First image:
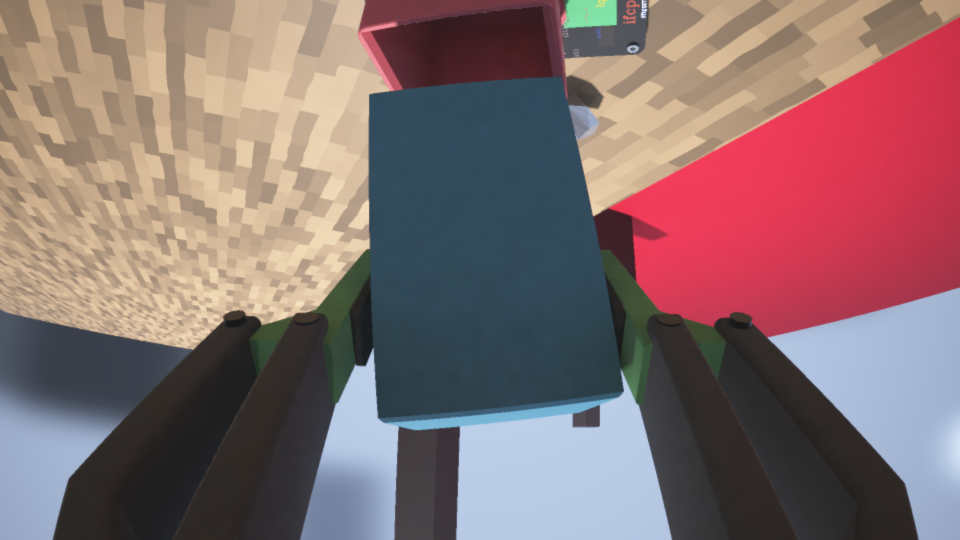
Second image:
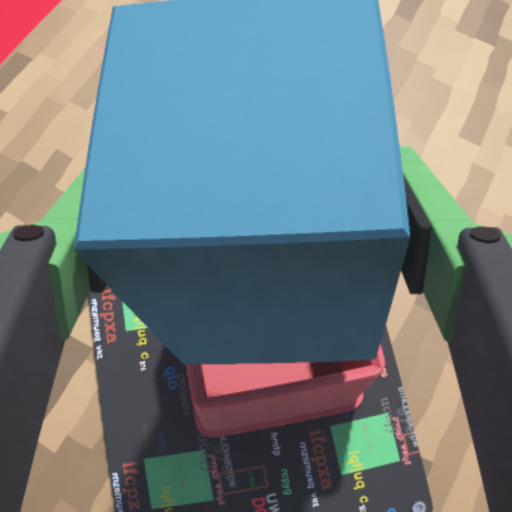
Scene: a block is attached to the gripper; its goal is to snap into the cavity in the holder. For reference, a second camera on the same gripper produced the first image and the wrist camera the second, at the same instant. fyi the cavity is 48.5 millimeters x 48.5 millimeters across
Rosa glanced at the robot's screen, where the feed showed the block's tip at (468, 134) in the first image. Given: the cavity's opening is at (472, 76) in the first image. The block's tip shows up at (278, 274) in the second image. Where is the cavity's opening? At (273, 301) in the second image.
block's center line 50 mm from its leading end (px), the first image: (487, 303)
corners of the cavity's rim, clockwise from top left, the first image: (369, 36), (542, 11), (558, 114), (420, 126)
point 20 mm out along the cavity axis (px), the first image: (469, 129)
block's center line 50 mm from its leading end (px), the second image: (257, 184)
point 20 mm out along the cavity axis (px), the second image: (276, 276)
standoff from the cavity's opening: 21.8 mm
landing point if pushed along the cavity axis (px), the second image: (274, 301)
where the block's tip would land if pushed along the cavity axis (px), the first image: (471, 76)
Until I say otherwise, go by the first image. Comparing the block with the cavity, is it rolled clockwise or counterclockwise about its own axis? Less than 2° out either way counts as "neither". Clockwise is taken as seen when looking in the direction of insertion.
clockwise
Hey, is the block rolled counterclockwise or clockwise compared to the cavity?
clockwise
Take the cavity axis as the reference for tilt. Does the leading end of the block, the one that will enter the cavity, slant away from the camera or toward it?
away
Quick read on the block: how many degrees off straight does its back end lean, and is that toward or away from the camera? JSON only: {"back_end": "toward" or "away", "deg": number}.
{"back_end": "toward", "deg": 2}
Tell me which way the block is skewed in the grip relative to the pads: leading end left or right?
left
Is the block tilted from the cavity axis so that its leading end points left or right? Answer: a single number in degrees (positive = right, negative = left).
-7
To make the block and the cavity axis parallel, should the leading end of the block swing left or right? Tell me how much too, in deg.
right, 7°
